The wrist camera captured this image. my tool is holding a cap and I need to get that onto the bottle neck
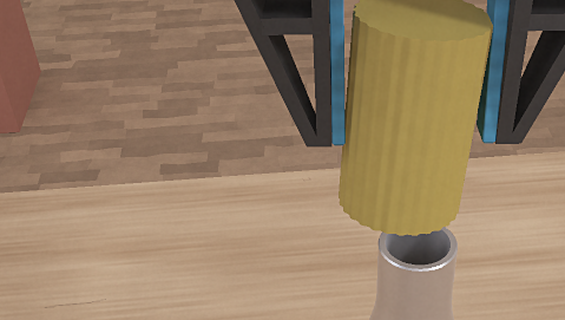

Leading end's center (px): [398, 201]
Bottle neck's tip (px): [417, 242]
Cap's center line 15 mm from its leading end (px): [410, 114]
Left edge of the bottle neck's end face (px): [378, 240]
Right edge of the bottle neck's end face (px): [457, 245]
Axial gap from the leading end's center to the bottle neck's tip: 11.8 mm
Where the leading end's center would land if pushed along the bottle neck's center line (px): [395, 256]
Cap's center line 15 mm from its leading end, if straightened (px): [402, 119]

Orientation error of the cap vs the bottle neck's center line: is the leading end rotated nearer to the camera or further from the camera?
Nearer

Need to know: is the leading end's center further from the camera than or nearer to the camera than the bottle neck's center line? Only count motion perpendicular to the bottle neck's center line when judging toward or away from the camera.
Nearer

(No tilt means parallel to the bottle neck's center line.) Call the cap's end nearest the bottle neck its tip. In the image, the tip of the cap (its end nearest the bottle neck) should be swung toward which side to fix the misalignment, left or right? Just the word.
right

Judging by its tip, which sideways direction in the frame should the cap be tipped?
Right
